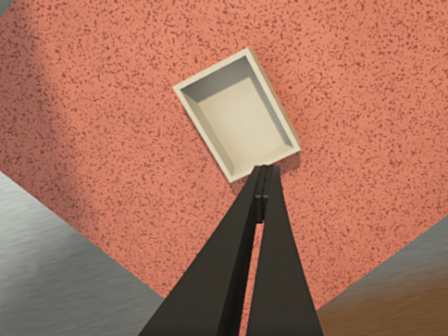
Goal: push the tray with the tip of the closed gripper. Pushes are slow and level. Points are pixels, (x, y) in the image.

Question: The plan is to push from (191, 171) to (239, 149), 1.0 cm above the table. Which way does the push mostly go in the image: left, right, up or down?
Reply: right

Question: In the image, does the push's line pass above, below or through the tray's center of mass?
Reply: Below it

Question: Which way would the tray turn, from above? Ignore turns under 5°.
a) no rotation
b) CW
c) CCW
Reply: c
